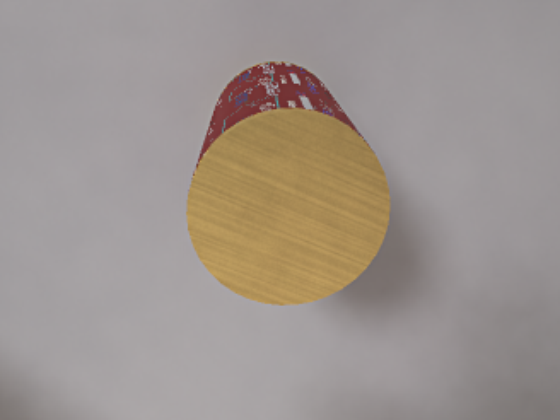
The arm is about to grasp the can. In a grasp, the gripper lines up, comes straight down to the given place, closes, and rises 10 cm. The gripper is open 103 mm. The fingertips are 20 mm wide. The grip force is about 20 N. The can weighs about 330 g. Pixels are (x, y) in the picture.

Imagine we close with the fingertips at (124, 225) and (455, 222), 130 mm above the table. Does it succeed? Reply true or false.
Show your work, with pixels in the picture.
Way in: clear.
Between the pads: nothing. They close 8 mm short of it.
Answer: false
